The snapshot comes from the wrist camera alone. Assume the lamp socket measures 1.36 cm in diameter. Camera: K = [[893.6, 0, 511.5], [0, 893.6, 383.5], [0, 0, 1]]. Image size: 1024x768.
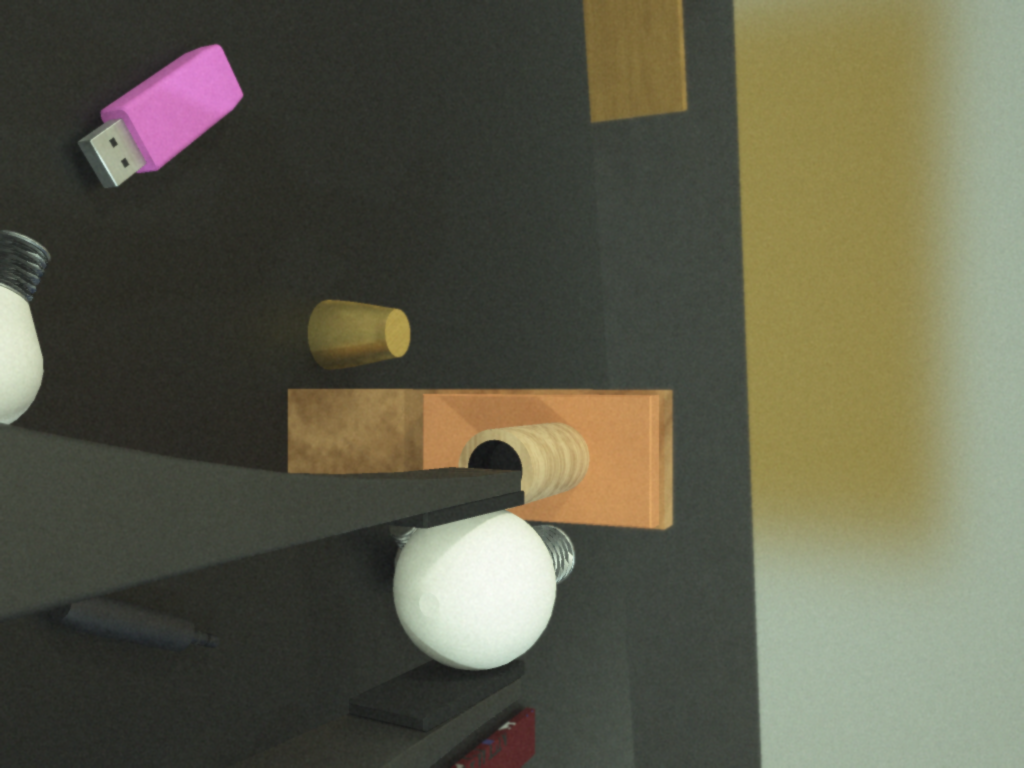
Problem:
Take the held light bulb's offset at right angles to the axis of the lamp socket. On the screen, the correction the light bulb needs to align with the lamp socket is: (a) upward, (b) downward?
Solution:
(a) upward
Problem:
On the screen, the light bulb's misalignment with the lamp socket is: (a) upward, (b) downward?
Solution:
(b) downward
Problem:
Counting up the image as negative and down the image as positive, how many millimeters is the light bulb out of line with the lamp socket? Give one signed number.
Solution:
+20 mm
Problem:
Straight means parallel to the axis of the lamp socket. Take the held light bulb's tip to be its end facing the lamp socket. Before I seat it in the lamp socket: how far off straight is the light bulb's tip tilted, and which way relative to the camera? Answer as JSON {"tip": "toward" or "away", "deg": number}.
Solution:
{"tip": "toward", "deg": 5}
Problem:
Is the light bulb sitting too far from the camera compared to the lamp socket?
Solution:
No
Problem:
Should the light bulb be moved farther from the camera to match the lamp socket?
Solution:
Yes
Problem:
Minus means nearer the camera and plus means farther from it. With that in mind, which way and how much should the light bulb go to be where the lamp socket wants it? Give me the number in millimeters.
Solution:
+15 mm
